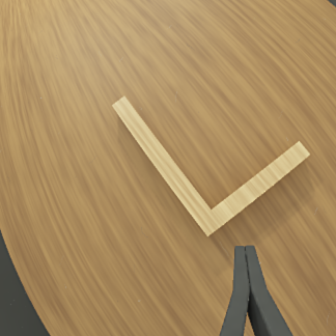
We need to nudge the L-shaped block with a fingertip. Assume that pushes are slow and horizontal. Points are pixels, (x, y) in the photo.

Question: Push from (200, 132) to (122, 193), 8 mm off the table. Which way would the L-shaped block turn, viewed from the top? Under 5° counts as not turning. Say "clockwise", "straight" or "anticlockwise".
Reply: anticlockwise
